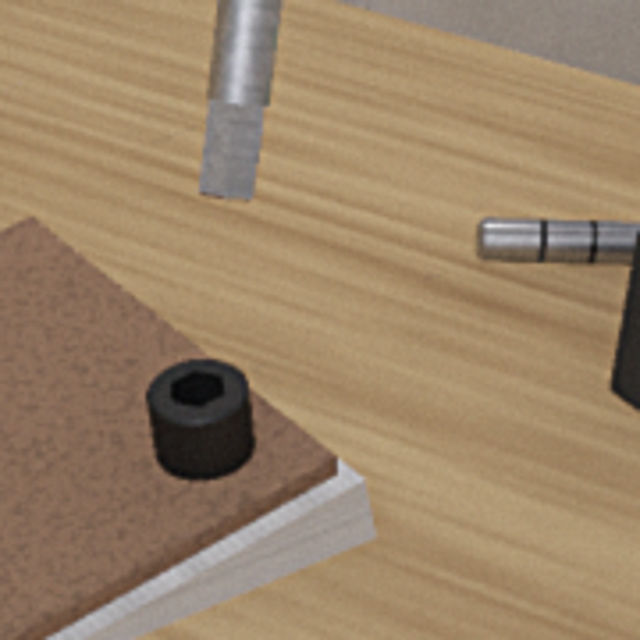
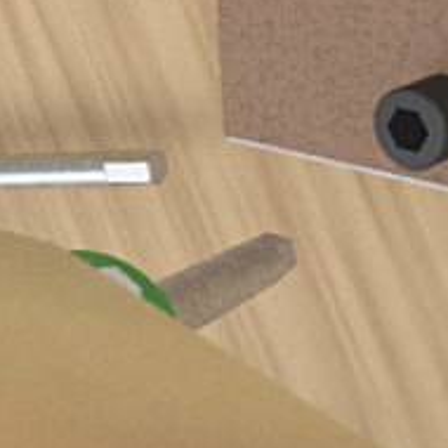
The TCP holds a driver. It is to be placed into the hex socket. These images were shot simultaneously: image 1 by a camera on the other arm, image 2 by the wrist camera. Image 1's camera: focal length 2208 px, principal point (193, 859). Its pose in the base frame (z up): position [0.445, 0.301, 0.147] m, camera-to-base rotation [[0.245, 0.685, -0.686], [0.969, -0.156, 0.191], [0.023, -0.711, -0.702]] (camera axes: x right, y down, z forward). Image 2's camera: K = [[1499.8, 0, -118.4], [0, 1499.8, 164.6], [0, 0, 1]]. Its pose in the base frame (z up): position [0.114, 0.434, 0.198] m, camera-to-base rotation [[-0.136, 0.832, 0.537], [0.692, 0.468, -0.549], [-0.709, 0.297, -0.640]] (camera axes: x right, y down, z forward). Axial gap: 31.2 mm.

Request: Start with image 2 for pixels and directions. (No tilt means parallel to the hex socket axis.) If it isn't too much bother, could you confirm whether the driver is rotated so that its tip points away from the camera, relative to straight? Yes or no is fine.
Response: Yes

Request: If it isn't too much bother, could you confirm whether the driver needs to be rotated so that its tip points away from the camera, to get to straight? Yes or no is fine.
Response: No

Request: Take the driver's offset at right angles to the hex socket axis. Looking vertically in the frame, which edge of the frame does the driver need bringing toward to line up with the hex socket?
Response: The top edge

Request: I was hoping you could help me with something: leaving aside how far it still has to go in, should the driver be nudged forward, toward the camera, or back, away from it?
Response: forward

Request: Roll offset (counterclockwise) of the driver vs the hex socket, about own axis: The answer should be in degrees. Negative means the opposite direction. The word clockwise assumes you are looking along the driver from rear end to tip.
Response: -10

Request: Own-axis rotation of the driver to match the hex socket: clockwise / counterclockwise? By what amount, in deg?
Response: 10° counterclockwise
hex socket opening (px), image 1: (197, 388)
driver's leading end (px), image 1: (225, 197)
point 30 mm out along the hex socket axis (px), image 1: (168, 175)
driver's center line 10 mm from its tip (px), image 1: (237, 102)
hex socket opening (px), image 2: (407, 130)
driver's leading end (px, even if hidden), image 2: (274, 255)
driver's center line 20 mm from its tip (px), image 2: (237, 274)
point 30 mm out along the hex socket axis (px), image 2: (271, 185)
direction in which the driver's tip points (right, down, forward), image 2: [0.47, -0.07, 0.88]
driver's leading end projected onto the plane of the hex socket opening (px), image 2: (414, 193)
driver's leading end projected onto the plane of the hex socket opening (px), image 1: (251, 422)

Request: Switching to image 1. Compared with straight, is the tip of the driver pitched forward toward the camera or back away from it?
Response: The tip is pitched forward toward the camera.

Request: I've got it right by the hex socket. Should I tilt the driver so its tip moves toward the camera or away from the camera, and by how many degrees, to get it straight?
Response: Tip away from the camera, 28°
